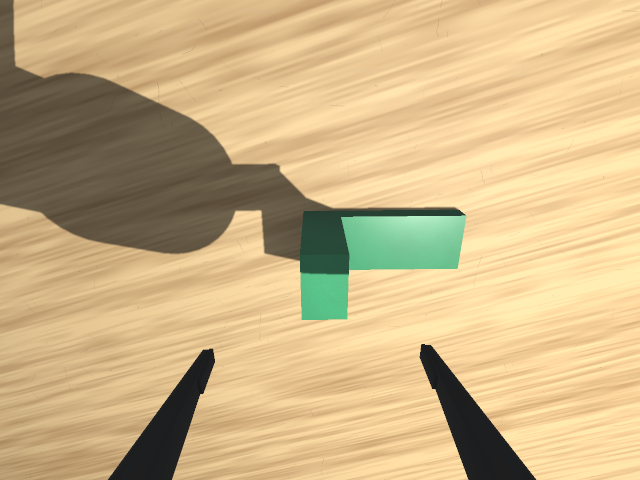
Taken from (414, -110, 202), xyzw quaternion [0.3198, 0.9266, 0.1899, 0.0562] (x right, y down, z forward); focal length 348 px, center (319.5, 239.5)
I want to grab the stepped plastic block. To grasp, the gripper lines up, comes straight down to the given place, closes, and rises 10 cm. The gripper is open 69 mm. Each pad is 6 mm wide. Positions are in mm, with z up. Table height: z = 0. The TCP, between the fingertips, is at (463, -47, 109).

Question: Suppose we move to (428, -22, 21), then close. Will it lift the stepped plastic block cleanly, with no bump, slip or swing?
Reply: No

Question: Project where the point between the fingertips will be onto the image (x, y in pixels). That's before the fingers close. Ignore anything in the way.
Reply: (390, 243)

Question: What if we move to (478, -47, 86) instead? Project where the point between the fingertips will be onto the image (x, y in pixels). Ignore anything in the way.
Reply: (287, 331)

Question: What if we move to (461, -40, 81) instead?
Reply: (329, 313)

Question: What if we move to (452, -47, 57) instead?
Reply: (334, 264)

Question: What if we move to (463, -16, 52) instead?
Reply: (353, 314)
